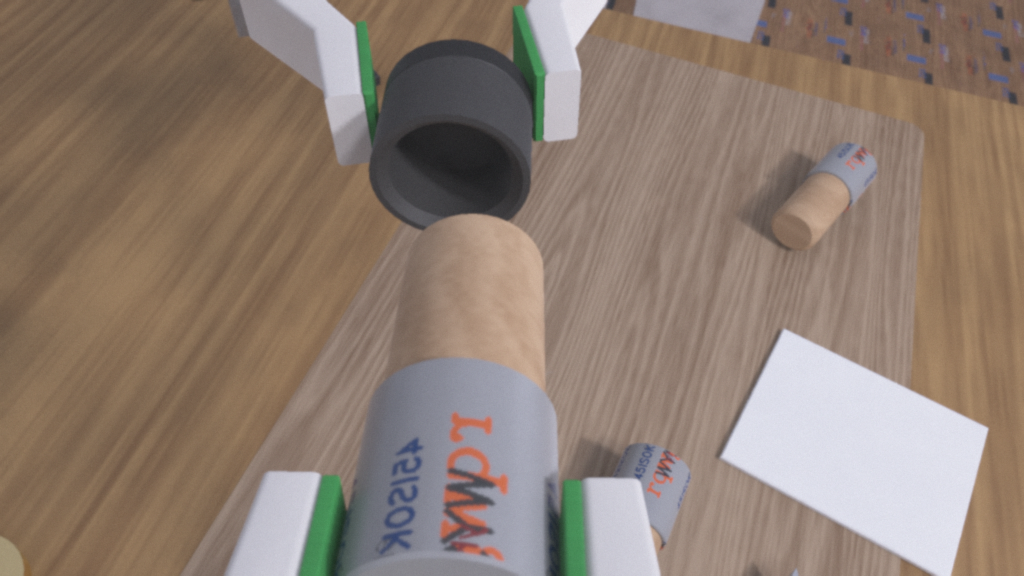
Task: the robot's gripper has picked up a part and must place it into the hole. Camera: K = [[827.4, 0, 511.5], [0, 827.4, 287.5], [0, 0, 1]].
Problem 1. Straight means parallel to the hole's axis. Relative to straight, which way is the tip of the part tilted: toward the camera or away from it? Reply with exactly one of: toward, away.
away
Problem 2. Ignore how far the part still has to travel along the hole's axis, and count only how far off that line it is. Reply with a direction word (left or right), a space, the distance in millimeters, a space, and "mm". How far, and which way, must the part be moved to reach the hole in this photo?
left 6.2 mm
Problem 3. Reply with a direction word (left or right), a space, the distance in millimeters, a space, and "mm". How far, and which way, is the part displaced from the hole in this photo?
right 6.2 mm
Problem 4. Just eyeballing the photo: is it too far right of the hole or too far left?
It's too far right.
